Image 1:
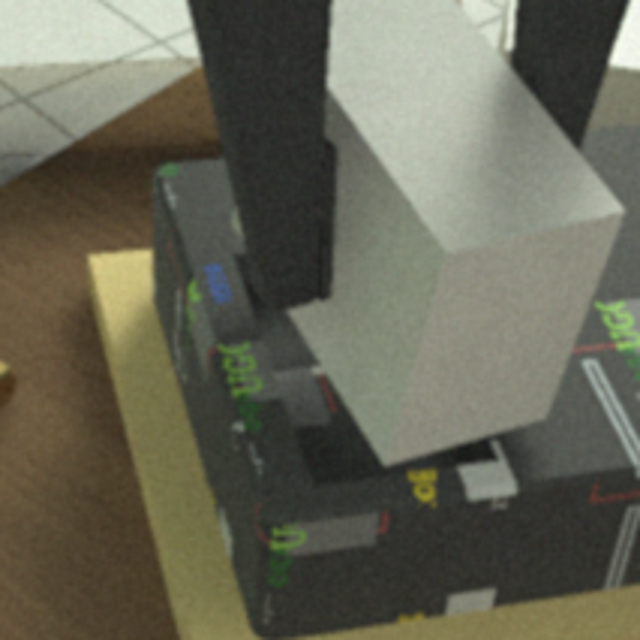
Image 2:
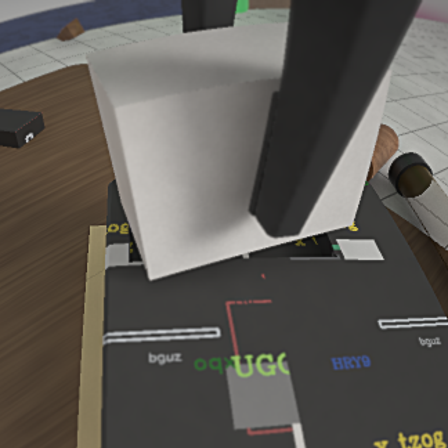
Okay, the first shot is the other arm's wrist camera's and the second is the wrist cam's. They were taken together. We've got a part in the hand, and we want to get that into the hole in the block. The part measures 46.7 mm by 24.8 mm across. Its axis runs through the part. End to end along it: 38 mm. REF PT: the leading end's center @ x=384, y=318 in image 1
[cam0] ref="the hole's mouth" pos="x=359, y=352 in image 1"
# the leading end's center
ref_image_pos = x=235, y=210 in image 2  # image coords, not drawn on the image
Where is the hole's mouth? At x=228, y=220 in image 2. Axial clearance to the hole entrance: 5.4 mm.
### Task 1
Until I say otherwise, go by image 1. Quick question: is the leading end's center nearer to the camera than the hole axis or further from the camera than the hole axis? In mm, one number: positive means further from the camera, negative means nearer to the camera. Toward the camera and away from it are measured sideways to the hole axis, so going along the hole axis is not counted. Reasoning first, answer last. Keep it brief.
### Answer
Image 1: leading end at x=384, y=318, hole at x=359, y=352
Image 2: leading end at x=235, y=210, hole at x=228, y=220
Let g be the gap along the axis, d the offset away from image 1's camera, and s the offset to the right in image 1
s ≈ 2.8 mm
In image 1 it looks 5.1 mm out along the axis: 0.75 g + 0.66 d = 5.1
In image 2 it looks 1.3 mm across the axis (right is positive): 1.0 d - 0.1 s = 1.3
Solving: g = 5.4 mm, d = 1.6 mm
=> +1.6
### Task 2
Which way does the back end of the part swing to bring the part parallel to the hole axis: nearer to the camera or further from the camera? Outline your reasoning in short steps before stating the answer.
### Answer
If it were straight, the part would be seen about 50° from end-on
It's seen about 46° from end-on
Its back end leans 50 - 46 = 4° nearer to the camera, so its leading end points further from the camera
=> Further
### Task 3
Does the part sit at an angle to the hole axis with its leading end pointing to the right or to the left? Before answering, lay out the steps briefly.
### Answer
Leading end at x=384, y=318
30 mm back along its center line: x=429, y=151
If it were straight, that would be at x=409, y=137
The difference has a component of 21.4 px to the right
At about 7.96 px/mm, that's 21.4 / 7.96 = 2.7 mm
Its back end leans asin(2.7 / 30) = 5° that way, so its leading end points to the left
=> Left
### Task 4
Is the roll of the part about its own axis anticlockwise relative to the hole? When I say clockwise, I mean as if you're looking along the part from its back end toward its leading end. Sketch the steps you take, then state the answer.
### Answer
Across its leading end, its midline runs from x=304, y=338 to x=461, y=298
Matched to the hole, that would run from x=297, y=323 to x=468, y=312
So it's rolled about 13° anticlockwise
=> Yes
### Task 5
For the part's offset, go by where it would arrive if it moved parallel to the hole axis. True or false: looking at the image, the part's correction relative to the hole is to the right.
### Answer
False
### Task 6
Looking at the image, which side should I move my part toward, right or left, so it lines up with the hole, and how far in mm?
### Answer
Left, 2.8 mm
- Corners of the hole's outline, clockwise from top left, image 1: x=232, y=254, x=399, y=237, x=500, y=460, x=313, y=486
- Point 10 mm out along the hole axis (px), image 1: x=366, y=297
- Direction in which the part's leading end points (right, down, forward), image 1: [-0.19, 0.65, 0.74]
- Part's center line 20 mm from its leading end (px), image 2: x=237, y=134
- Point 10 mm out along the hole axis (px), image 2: x=233, y=185
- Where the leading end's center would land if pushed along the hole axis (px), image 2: x=233, y=228
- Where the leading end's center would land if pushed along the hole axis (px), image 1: x=380, y=347
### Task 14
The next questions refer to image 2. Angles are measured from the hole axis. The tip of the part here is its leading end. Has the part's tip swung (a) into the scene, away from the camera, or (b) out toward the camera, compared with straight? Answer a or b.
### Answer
a
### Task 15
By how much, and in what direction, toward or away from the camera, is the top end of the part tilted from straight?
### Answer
5° toward the camera
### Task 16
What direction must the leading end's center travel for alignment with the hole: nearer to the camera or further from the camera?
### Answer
Further
